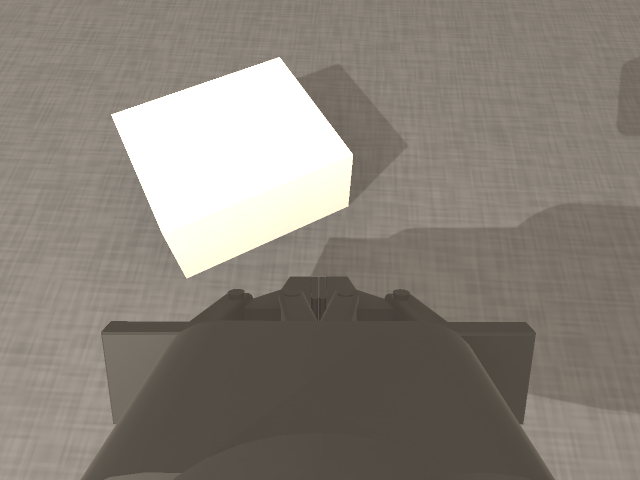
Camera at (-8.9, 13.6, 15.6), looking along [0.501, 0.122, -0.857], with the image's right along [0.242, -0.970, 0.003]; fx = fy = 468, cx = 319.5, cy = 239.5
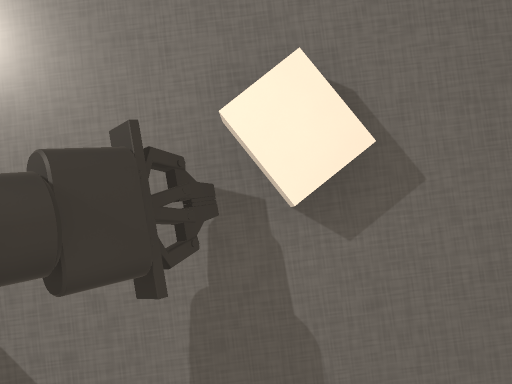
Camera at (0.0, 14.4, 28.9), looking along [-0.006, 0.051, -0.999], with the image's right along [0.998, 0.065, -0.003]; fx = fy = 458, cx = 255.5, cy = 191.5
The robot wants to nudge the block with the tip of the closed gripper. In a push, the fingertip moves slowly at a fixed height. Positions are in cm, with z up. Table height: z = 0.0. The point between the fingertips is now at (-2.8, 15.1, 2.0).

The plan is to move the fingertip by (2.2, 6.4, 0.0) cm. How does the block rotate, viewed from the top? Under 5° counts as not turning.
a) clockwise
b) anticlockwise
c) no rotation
a

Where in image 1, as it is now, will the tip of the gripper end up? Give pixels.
(159, 197)

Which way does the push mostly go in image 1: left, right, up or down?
left

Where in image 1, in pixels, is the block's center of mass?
(235, 162)

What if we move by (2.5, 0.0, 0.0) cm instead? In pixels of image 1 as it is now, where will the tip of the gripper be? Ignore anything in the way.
(336, 226)

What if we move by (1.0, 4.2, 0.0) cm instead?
(205, 236)
